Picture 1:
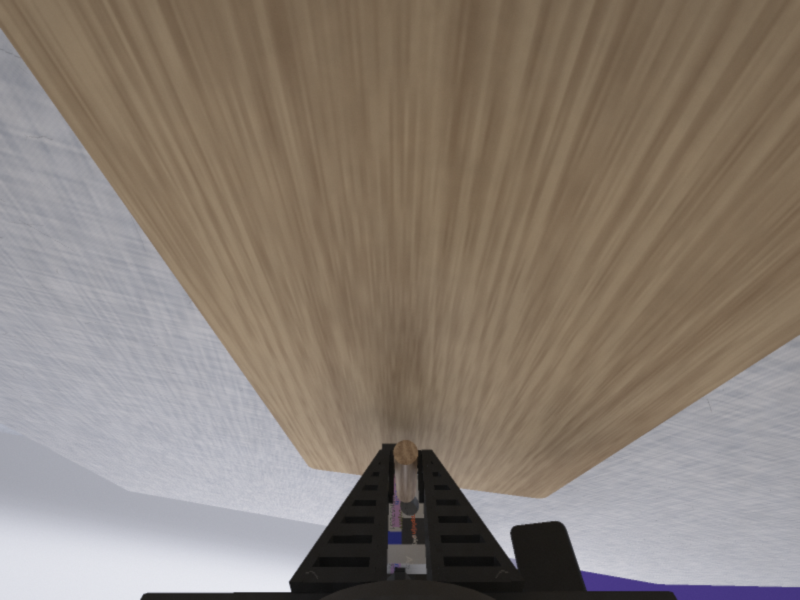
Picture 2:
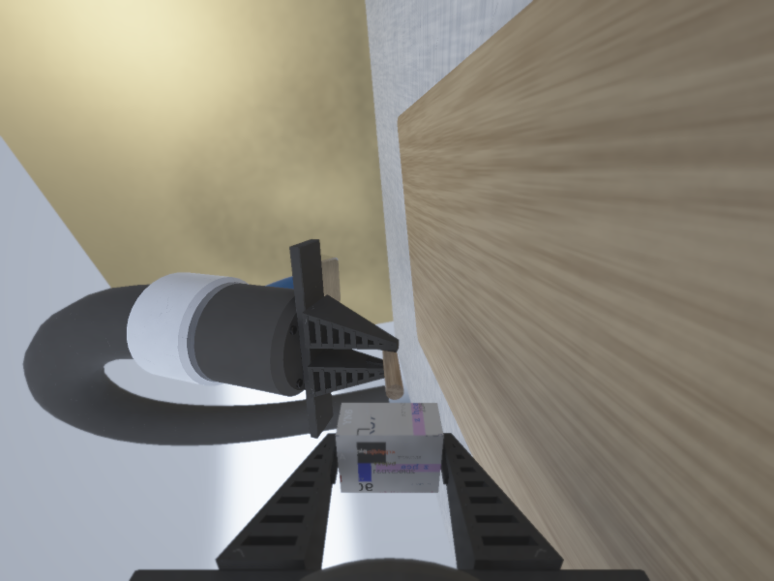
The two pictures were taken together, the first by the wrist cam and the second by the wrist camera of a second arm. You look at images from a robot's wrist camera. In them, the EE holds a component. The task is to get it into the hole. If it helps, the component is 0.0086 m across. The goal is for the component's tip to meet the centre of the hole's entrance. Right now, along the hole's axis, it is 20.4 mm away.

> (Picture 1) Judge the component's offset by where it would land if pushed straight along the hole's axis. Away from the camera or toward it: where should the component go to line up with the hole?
Away from it
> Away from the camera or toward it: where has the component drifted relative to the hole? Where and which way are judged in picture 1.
Toward it
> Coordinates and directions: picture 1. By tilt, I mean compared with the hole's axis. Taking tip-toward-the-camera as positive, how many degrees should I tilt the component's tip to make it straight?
4.6 degrees
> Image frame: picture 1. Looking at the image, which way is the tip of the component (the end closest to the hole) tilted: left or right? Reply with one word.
right
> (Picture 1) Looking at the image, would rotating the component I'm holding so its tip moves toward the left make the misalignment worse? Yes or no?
No
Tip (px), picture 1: [406, 491]
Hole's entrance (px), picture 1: [409, 504]
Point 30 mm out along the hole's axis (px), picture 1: [414, 478]
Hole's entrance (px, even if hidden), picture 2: [400, 421]
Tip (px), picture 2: [395, 392]
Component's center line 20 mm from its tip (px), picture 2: [391, 368]
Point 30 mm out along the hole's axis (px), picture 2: [398, 374]
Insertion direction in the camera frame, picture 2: [0.00, 0.39, -0.92]
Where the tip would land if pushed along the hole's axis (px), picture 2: [395, 426]
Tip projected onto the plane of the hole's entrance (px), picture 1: [403, 508]
